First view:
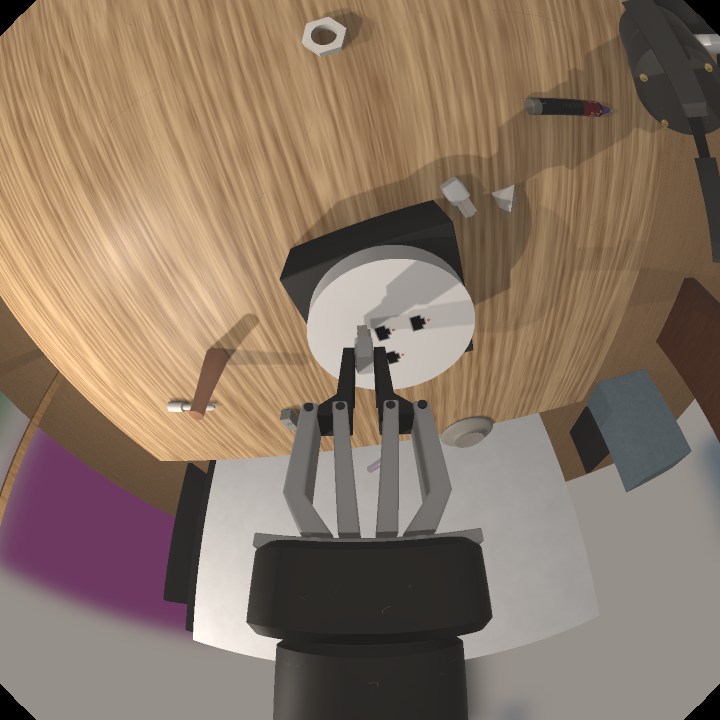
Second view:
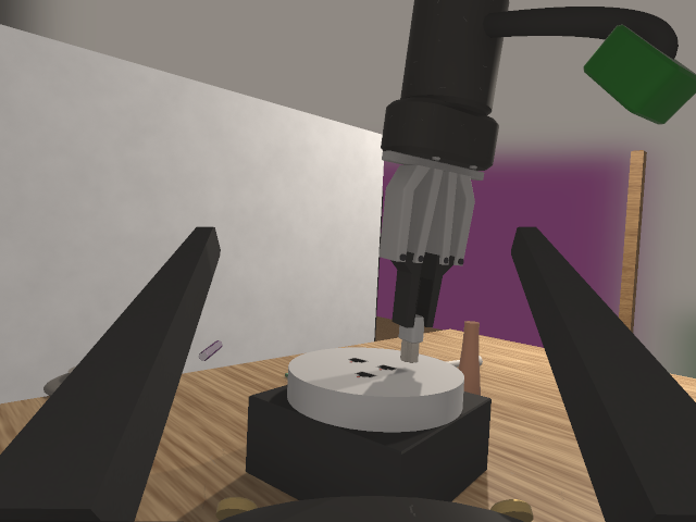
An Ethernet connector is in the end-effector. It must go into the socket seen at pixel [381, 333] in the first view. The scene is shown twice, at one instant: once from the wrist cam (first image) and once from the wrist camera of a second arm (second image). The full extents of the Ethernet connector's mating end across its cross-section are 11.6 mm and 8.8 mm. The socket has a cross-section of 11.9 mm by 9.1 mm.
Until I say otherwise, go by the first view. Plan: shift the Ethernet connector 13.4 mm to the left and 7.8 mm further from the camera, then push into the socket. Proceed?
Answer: Not yet. That move goes the wrong way. Tilt the Ethernet connector's back end 3° further from the camera, pivoting on its leading end. Roll it 19° anticlockwise, as seen from its back end. Move the Ethernet connector 13.4 mm to the right and 7.8 mm further from the camera. Then guide it straight in.

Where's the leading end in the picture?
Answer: (362, 331)

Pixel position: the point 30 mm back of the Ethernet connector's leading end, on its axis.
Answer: (364, 362)

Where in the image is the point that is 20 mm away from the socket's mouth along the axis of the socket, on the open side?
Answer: (384, 353)

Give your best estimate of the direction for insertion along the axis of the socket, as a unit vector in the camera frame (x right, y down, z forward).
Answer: [-0.04, -0.71, 0.70]

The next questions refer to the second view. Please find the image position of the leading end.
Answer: (408, 360)

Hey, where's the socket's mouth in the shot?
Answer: (387, 367)

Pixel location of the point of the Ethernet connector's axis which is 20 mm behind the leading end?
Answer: (411, 332)

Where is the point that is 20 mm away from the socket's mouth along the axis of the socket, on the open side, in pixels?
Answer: (388, 339)

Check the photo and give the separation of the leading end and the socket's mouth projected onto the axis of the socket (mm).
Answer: 5.3 mm

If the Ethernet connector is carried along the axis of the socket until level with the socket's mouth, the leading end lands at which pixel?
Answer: (408, 367)

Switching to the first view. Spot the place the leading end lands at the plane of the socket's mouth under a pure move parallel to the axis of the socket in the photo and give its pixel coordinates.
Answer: (361, 326)
